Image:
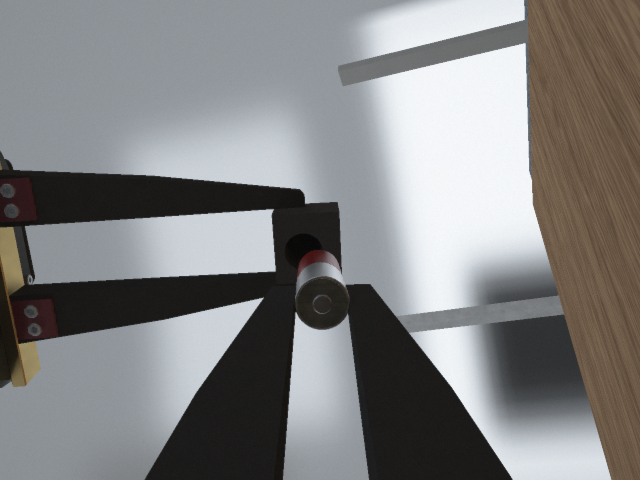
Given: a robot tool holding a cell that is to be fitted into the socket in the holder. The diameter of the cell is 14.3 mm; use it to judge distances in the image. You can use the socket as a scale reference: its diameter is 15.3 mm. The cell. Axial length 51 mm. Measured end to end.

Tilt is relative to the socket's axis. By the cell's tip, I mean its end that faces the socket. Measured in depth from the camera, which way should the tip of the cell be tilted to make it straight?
Toward the camera
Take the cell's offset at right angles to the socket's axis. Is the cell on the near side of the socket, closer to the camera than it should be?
Yes
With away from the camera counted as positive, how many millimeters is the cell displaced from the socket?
-2.6 mm
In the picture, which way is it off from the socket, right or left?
right
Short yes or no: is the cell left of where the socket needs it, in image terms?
No
